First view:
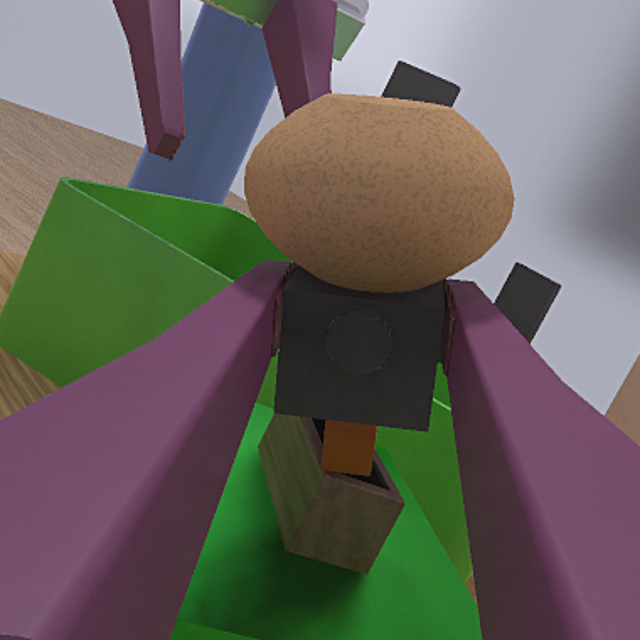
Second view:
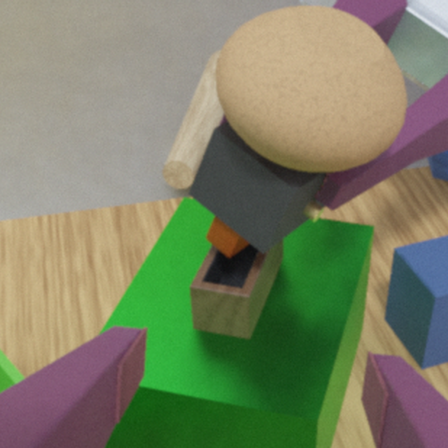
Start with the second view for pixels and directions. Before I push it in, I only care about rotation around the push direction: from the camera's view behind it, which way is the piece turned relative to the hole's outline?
Clockwise
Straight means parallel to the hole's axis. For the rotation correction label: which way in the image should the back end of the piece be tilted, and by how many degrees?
Left, 20.9°
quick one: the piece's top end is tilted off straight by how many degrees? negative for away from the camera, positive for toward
+6.2°
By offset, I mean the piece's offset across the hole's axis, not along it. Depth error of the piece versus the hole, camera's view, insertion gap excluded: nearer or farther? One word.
farther
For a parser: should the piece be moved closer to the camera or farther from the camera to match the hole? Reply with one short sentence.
It should be moved closer to the camera.
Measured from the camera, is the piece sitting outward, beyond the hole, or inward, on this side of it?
Outward
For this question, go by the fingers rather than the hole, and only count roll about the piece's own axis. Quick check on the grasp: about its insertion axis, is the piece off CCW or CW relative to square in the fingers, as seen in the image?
CW
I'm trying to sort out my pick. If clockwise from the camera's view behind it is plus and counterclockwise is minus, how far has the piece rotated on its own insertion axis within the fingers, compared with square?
2.2°
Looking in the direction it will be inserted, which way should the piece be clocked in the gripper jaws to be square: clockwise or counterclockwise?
Counterclockwise
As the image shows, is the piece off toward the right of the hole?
Yes
